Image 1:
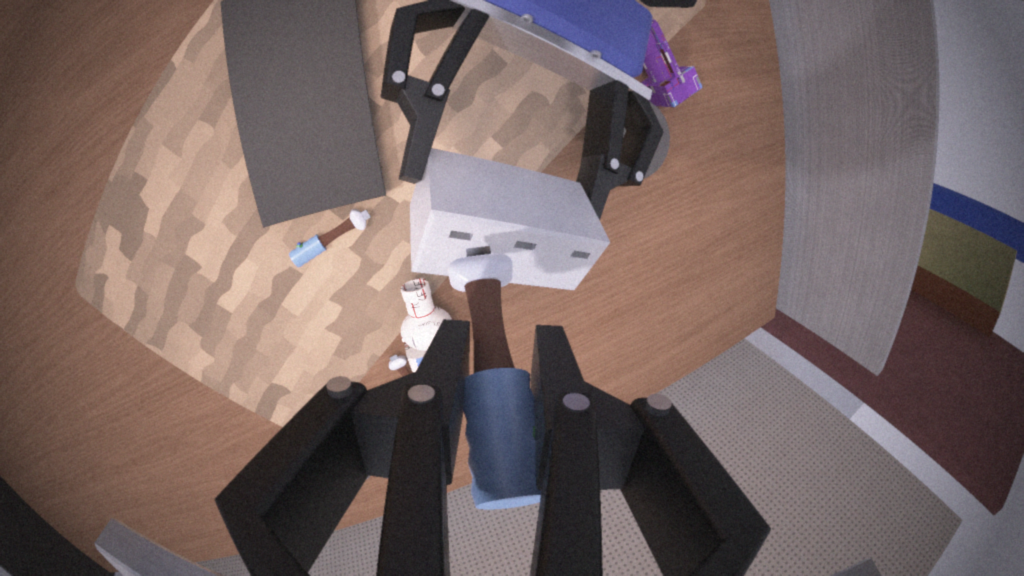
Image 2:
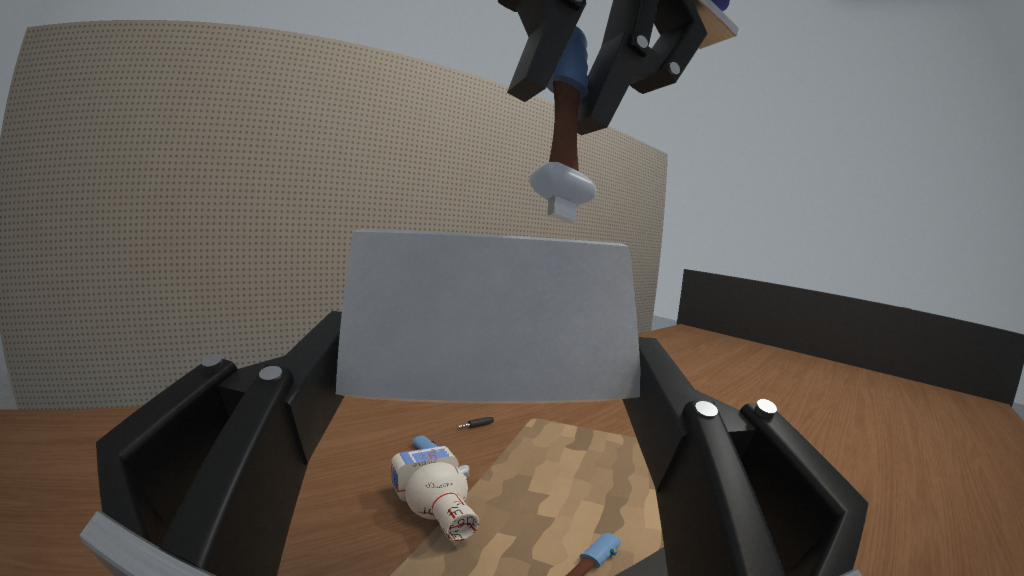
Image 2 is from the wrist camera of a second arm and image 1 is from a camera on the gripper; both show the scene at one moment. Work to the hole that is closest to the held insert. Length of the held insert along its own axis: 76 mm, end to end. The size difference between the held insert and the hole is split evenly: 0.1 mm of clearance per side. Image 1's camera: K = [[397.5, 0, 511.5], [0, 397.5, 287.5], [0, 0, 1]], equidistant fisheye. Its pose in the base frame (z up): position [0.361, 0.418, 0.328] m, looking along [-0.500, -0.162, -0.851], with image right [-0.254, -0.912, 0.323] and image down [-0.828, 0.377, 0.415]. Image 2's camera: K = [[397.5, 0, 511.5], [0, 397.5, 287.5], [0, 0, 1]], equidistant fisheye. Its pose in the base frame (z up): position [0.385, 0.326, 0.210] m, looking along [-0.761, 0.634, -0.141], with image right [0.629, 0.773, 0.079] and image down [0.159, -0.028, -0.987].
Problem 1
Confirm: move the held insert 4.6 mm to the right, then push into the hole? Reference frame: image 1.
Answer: No. That move goes the wrong way. Tilt the held insert's rear end 2.6° to the right and 6.2° further from the camera, pivoting on its tip. Roll it 23.2° clockwise, as seen from its rear end. Shift the held insert 4.6 mm to the left. Then push it straight in.
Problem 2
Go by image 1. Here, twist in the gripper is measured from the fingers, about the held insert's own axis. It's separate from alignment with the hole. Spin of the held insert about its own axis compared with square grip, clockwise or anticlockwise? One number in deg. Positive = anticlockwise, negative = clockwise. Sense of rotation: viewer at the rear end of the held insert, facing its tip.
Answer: 4.6
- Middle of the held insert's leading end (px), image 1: (478, 250)
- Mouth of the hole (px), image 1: (461, 236)
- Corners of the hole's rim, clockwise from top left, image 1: (451, 230), (473, 234), (470, 241), (448, 237)
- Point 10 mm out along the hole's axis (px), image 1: (464, 258)
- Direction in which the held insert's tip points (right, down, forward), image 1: [-0.14, -0.71, 0.69]
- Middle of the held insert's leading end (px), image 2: (561, 218)
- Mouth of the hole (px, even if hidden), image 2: (575, 250)
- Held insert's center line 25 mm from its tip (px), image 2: (565, 141)
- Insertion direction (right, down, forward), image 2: [0.01, 0.95, -0.30]
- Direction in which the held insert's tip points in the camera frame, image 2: [-0.09, 0.97, -0.24]
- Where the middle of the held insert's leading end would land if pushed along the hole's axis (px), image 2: (563, 245)
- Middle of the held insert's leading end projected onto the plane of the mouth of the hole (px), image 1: (474, 232)
